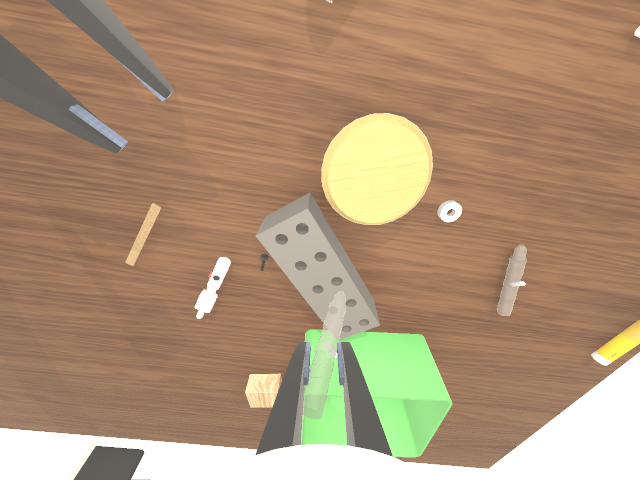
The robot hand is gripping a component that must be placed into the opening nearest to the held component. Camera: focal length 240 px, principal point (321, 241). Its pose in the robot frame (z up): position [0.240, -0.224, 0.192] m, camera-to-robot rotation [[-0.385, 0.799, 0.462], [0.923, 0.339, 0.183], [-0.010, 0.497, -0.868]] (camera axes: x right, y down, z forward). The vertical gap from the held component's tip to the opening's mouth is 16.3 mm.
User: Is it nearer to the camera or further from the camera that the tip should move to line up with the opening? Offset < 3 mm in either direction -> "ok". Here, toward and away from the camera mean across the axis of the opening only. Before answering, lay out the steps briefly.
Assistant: Tip at (341, 292), opening at (336, 281)
Gap along the axis ≈ 16.3 mm
Pushed straight in, it lands at (340, 279)
Its miss has a component of 2.0 px nearer to the camera
Scale that way ≈ 0.96 px/mm
Offset = 2.0 / 0.96 = 2.1 mm
Final answer: ok

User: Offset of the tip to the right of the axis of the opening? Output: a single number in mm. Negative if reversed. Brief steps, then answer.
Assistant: Tip at (341, 292), opening at (336, 281)
Gap along the axis ≈ 16.3 mm
Pushed straight in, it lands at (340, 279)
Its miss has a component of 3.5 px to the right
Scale that way ≈ 1.22 px/mm
Offset = 3.5 / 1.22 = 2.9 mm
Final answer: 2.9

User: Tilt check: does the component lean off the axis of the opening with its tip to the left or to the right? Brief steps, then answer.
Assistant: Tip at (341, 292)
50 mm back along its center line: (326, 351)
If it were straight, that would be at (346, 351)
The difference has a component of 20.6 px to the left
At about 1.7 px/mm, that's 20.6 / 1.7 = 12.1 mm
Its tail end leans asin(12.1 / 50) = 14° that way, so its tip points to the right
Final answer: Right

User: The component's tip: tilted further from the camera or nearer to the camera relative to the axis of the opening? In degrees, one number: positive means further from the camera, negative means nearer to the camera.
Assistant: -2

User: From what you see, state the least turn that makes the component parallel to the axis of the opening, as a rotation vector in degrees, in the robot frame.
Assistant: [-12, -8, 0]

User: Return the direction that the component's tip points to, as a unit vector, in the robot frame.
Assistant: [-0.14, 0.20, -0.97]

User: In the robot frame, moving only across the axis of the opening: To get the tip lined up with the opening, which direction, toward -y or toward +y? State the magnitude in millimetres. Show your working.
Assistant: Move to the right ≈ -2.8 mm, along [-0.48, 0.88, 0.00]
Move further from the camera ≈ 2.1 mm, along [0.88, 0.48, 0.00]
y: -2.8 × 0.88 + 2.1 × 0.48 = -1.5 mm
Final answer: -y, 1.5 mm

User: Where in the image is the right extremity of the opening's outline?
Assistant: (342, 281)

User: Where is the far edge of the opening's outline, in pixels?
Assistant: (337, 285)

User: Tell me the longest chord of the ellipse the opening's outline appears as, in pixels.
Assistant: 11 px

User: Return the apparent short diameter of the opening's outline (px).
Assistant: 9 px

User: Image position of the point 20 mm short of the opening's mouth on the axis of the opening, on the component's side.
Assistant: (338, 298)

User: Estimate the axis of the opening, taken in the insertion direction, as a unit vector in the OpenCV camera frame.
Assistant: [0.01, -0.50, 0.87]

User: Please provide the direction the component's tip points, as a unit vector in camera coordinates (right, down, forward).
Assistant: [0.25, -0.53, 0.81]
